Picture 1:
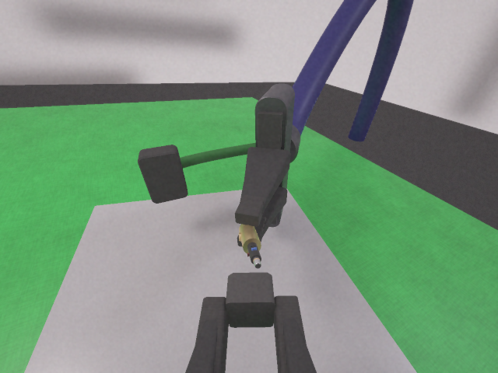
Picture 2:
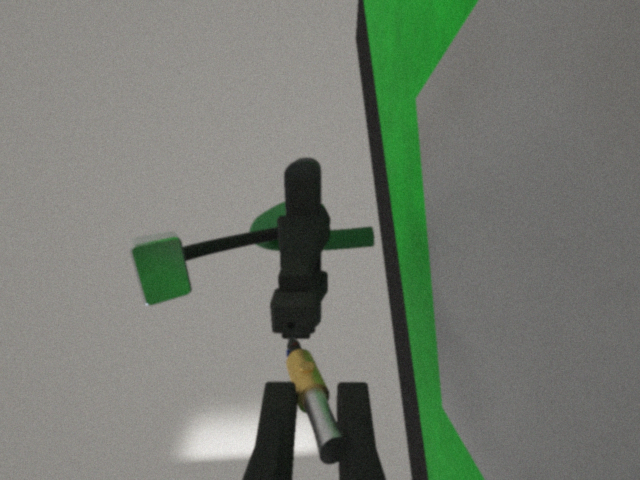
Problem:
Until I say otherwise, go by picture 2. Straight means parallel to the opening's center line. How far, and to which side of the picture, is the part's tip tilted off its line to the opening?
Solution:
16° to the left

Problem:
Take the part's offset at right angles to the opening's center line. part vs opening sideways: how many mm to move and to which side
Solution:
1.2 mm, left

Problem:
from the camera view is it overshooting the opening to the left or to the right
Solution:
to the right

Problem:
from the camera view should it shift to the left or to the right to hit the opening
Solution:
to the left

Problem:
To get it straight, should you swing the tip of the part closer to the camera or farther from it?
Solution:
closer

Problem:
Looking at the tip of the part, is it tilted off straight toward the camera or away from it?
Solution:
Away

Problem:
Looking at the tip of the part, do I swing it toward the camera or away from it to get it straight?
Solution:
Toward
